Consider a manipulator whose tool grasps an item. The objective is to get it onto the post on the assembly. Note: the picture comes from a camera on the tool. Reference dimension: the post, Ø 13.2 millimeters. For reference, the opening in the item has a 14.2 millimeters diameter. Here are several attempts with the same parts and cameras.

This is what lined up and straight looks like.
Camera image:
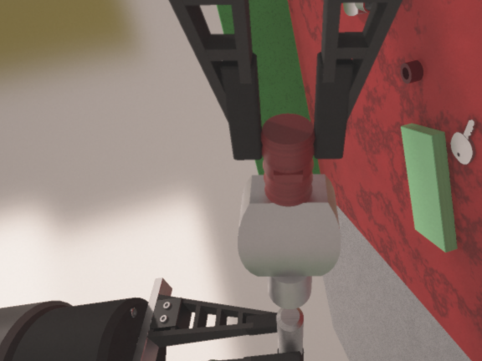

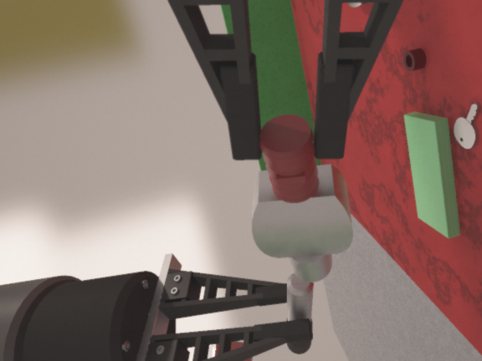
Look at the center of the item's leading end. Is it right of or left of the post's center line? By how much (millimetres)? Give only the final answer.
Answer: right, 5 mm
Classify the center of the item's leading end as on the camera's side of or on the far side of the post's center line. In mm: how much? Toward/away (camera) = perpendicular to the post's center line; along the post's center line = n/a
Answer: camera's side, 1 mm
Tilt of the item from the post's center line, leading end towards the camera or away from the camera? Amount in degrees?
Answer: away, 9.9°
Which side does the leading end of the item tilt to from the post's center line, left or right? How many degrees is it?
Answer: right, 6.3°
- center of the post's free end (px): [300, 281]
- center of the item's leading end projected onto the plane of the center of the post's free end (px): [310, 283]
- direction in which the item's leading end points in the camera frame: [0.14, 0.63, 0.76]

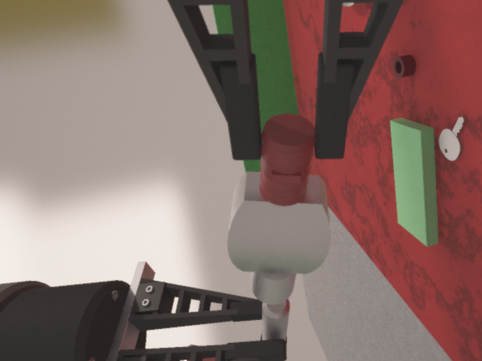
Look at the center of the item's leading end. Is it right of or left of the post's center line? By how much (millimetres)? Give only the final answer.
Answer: left, 2 mm
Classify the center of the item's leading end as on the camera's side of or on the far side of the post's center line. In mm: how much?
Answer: camera's side, 1 mm
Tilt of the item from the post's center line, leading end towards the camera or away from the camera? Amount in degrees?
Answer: 0.0°
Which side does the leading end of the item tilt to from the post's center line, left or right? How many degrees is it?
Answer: left, 1.6°
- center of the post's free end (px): [276, 303]
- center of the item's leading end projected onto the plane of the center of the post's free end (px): [271, 304]
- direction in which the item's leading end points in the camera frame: [-0.08, 0.73, 0.68]

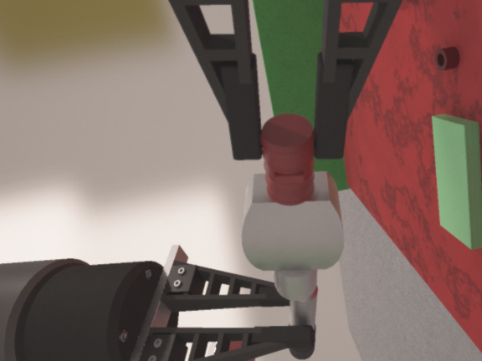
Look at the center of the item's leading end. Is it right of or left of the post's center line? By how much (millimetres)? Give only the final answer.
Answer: left, 4 mm
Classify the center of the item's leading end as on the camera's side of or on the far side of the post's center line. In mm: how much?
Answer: camera's side, 3 mm
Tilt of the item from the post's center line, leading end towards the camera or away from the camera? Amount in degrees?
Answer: away, 2.6°
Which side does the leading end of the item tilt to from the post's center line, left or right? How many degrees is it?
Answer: right, 1.7°
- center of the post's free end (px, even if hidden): [303, 286]
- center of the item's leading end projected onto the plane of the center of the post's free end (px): [295, 291]
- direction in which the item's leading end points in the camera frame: [0.05, 0.72, 0.70]

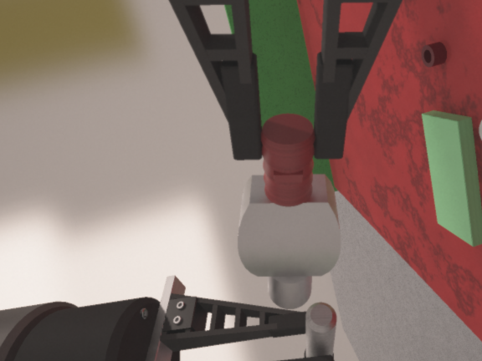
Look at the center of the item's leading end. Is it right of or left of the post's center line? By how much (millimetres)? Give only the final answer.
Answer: left, 13 mm
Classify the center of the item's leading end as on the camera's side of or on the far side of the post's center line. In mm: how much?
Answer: far side, 9 mm
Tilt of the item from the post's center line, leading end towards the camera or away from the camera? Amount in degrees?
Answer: away, 0.1°
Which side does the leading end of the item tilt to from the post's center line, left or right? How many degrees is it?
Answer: left, 1.3°
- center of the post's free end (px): [321, 314]
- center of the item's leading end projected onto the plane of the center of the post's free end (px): [290, 294]
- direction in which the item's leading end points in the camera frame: [0.01, 0.75, 0.66]

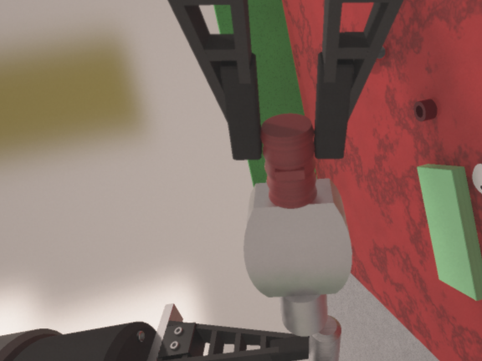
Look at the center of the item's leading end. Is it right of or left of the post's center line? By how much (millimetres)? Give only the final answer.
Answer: left, 9 mm
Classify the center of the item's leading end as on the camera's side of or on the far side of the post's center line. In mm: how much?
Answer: camera's side, 1 mm
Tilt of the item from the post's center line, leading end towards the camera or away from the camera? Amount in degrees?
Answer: away, 3.3°
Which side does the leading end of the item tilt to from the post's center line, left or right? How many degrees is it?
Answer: right, 3.8°
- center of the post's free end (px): [325, 325]
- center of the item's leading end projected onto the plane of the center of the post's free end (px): [304, 325]
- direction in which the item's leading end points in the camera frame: [0.09, 0.84, 0.53]

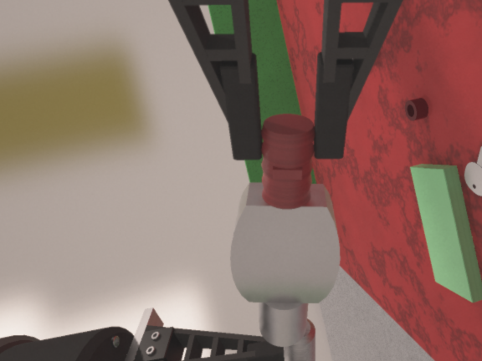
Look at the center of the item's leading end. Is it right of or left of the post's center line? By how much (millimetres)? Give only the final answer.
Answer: left, 6 mm
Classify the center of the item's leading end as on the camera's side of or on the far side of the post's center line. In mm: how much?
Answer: camera's side, 1 mm
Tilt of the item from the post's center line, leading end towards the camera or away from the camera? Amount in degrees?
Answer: away, 0.6°
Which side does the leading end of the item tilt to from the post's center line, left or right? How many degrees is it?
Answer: left, 3.2°
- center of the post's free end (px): [299, 327]
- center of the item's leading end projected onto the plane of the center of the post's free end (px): [283, 329]
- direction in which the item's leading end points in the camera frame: [-0.02, 0.87, 0.49]

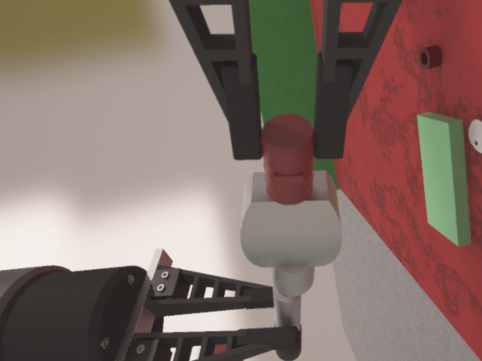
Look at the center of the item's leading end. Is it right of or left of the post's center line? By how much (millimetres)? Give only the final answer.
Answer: right, 3 mm
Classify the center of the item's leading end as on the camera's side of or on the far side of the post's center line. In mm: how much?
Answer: 0 mm
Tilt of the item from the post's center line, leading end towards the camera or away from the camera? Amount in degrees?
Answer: away, 4.3°
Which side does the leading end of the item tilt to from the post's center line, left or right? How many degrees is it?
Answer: right, 1.0°
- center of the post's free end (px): [287, 287]
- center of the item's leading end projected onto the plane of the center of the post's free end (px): [293, 286]
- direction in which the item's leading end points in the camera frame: [0.03, 0.70, 0.72]
